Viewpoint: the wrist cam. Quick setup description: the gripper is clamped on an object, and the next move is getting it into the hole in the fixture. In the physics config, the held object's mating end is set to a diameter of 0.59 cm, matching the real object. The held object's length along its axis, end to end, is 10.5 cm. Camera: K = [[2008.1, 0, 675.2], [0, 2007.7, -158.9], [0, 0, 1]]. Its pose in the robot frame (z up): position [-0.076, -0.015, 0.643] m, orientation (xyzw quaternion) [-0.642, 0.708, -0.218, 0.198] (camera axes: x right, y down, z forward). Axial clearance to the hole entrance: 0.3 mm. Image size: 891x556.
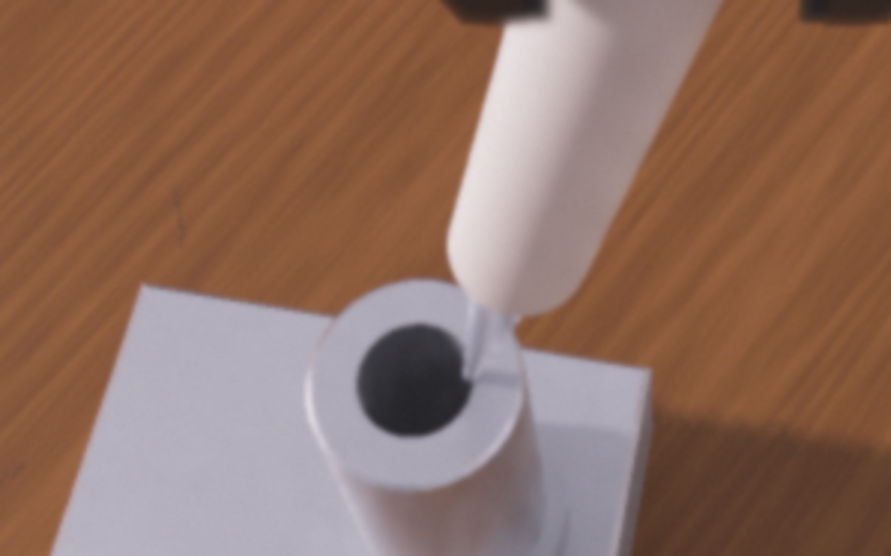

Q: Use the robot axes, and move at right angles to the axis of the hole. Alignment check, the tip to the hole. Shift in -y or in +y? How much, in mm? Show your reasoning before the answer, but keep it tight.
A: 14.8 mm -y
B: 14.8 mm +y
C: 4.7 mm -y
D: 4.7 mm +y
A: Move right ≈ -4.6 mm, along [0.23, -0.97, 0.00]
Move away from the camera ≈ 1.1 mm, along [0.97, 0.23, 0.00]
y: -4.6 × -0.97 + 1.1 × 0.23 = 4.7 mm
=> D
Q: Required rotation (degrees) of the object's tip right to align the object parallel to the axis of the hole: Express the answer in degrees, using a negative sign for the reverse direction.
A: 8
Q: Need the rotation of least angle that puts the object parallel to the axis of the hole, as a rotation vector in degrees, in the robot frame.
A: [-10, 6, 0]
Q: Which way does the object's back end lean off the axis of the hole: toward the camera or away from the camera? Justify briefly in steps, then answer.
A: Tip at (470, 374)
50 mm back along its center line: (545, 181)
If it were straight, that would be at (405, 110)
The difference has a component of 100.5 px toward the camera
At about 13.93 px/mm, that's 100.5 / 13.93 = 7.2 mm
Its back end leans asin(7.2 / 50) = 8° that way, so its tip points away from the camera
=> Toward
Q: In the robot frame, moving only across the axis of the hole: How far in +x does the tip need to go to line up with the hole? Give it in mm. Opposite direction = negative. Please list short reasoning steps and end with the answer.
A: Move right ≈ -4.6 mm, along [0.23, -0.97, 0.00]
Move away from the camera ≈ 1.1 mm, along [0.97, 0.23, 0.00]
x: -4.6 × 0.23 + 1.1 × 0.97 = 0.0 mm
=> 0.0
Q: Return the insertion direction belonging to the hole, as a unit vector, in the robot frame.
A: [0.00, 0.00, -1.00]
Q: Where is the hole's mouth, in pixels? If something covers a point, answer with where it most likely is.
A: (415, 379)
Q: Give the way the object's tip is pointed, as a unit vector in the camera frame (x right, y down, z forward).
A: [-0.18, 0.48, 0.86]
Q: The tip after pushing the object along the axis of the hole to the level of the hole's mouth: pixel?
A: (470, 375)
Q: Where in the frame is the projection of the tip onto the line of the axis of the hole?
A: (414, 378)
